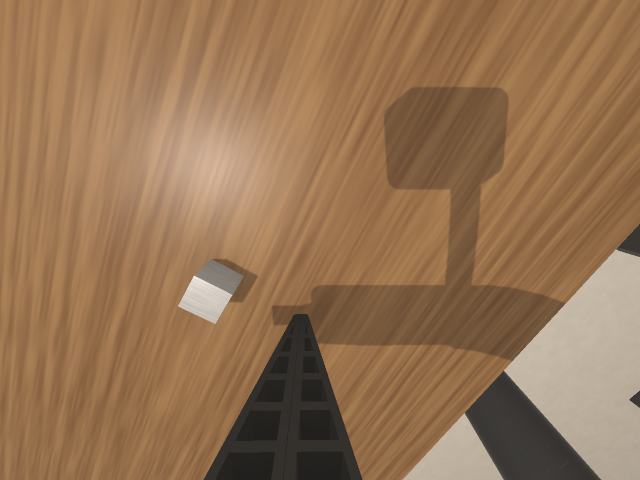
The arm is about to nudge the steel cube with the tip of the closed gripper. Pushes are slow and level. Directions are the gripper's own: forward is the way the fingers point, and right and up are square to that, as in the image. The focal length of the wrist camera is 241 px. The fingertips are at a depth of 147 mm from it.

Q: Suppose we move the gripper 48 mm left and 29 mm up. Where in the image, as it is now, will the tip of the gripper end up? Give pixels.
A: [215, 280]

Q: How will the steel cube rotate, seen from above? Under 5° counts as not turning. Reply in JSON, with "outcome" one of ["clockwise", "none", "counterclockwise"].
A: {"outcome": "counterclockwise"}

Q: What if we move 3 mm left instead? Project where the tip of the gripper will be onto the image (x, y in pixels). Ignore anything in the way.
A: [296, 322]

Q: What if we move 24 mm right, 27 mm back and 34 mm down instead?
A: [342, 404]

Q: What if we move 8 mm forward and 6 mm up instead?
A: [301, 307]

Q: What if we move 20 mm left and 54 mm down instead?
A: [272, 389]
